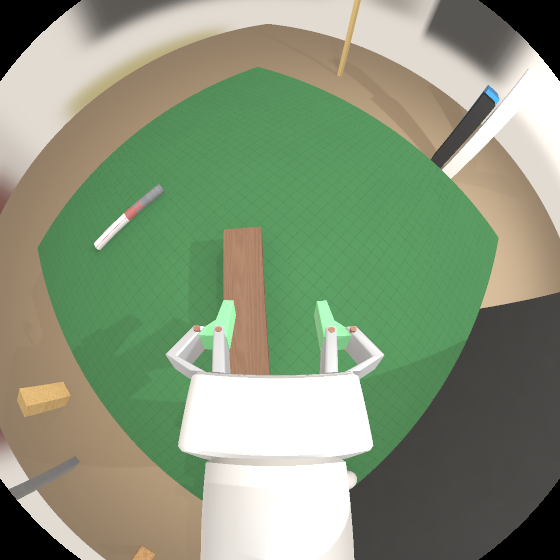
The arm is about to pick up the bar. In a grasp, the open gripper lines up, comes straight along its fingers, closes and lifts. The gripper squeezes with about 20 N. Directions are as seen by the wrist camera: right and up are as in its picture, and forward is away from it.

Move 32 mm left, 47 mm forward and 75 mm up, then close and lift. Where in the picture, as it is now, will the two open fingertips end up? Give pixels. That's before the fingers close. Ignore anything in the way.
[214, 228] and [275, 227]

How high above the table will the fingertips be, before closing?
51 mm

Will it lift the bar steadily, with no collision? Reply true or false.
false
